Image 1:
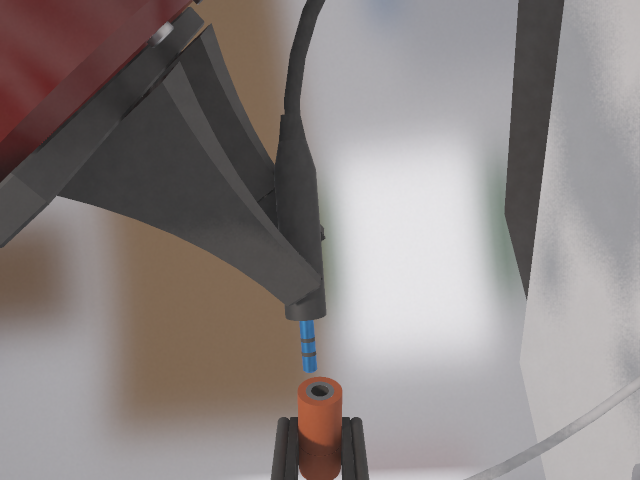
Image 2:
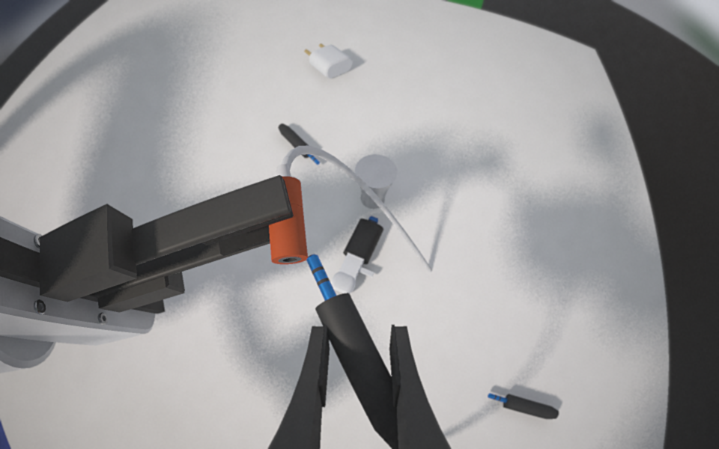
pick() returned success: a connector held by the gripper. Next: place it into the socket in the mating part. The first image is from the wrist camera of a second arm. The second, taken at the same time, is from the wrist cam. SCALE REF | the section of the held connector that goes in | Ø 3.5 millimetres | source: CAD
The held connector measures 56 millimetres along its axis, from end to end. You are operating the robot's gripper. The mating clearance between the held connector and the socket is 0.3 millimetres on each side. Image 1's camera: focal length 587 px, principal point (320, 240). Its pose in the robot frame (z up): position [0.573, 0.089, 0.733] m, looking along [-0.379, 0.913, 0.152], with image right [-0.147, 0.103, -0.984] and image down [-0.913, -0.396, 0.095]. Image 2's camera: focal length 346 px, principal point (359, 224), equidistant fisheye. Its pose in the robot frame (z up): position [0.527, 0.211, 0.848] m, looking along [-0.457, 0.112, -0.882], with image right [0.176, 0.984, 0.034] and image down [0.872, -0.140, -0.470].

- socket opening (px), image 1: (319, 390)
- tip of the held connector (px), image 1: (310, 371)
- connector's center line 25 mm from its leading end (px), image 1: (302, 270)
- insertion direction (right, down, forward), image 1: [0.00, 0.91, 0.42]
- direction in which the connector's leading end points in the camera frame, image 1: [0.07, 0.99, 0.12]
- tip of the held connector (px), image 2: (311, 256)
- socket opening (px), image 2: (289, 259)
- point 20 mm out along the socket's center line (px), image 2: (297, 330)
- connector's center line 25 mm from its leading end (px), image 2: (350, 339)
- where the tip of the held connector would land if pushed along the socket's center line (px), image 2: (311, 254)
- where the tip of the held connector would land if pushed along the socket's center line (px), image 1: (310, 373)
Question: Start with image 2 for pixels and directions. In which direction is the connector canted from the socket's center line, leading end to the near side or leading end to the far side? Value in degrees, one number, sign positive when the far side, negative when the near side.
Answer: 8
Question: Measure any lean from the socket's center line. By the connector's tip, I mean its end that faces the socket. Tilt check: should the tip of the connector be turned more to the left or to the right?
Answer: right
